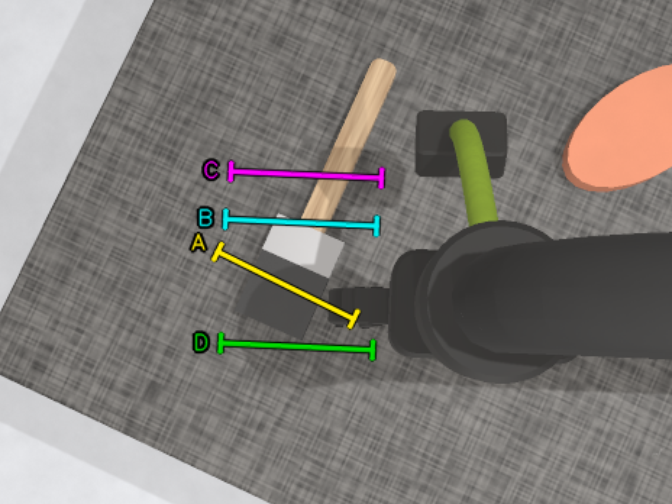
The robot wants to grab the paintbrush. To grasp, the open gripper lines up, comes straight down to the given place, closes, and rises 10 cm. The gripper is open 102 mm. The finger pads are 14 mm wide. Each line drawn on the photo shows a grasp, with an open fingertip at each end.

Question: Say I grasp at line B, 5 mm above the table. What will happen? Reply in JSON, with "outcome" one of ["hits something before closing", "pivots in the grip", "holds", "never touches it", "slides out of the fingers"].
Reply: {"outcome": "holds"}
